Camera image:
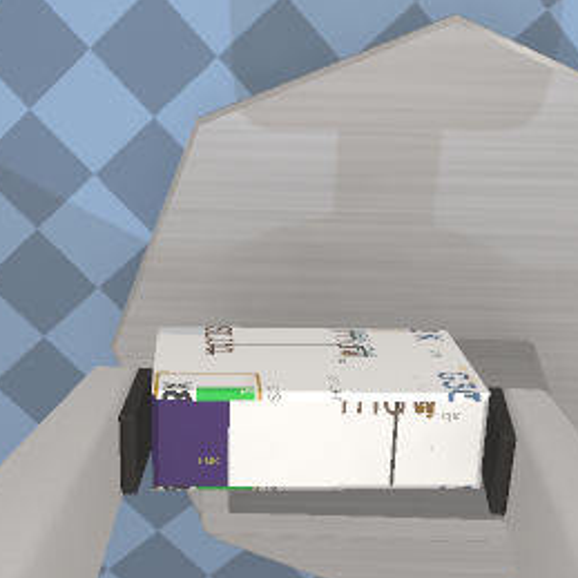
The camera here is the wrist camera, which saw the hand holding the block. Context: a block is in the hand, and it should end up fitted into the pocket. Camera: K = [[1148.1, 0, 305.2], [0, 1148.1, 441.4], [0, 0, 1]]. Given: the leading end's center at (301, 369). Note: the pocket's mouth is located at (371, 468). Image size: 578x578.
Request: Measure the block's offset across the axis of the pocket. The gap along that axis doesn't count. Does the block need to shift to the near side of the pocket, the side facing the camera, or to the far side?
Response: far

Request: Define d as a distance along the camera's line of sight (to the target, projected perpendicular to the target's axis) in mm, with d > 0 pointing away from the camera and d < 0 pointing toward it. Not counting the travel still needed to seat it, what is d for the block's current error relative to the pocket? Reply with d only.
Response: -23

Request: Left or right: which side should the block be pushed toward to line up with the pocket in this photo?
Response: right

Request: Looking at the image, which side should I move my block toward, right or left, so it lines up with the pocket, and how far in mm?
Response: Right, 11 mm

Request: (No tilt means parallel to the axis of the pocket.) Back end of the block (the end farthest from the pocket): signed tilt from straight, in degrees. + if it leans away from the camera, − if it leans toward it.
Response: -7°

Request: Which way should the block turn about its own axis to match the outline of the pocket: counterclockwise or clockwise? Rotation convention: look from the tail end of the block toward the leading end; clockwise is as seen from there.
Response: Counterclockwise

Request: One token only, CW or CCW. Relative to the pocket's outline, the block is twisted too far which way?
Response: CW
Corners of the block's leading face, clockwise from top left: (164, 330), (438, 333), (432, 406), (165, 404)
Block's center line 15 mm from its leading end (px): (311, 405)
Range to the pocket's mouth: 18.8 cm
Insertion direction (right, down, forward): [0.03, -0.49, 0.87]
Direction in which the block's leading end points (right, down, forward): [-0.09, -0.38, 0.92]

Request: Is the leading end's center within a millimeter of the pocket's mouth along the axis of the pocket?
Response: No
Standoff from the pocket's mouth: 11 mm
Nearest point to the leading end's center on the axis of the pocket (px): (372, 504)
